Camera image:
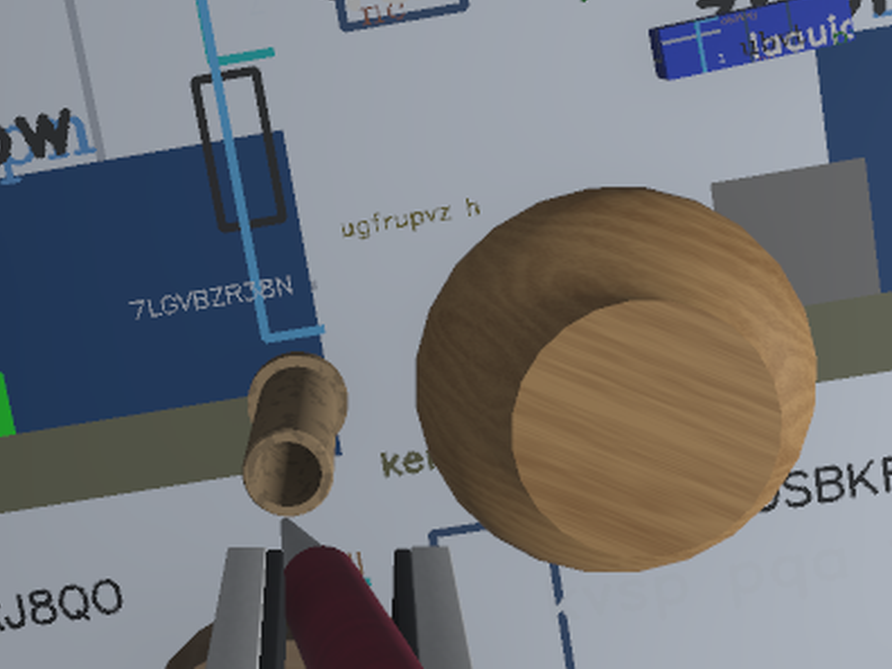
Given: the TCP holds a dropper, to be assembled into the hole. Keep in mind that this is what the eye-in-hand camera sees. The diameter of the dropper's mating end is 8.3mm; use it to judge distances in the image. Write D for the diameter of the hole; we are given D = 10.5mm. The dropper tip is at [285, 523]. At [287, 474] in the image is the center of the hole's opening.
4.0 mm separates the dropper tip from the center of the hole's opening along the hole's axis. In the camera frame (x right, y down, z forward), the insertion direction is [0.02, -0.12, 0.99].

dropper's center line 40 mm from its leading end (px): [339, 625]
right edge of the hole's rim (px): [321, 479]
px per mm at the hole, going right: 6.5
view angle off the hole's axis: 25.5°
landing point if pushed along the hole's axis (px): [287, 510]
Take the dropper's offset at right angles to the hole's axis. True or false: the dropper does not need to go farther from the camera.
True
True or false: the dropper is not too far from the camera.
False
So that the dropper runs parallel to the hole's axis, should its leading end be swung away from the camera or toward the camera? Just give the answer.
toward
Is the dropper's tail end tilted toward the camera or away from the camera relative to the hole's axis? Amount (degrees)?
toward, 13.1°
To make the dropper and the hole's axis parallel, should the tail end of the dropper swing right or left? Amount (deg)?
left, 10.9°
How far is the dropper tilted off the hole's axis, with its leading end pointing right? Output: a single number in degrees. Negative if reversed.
-10.9
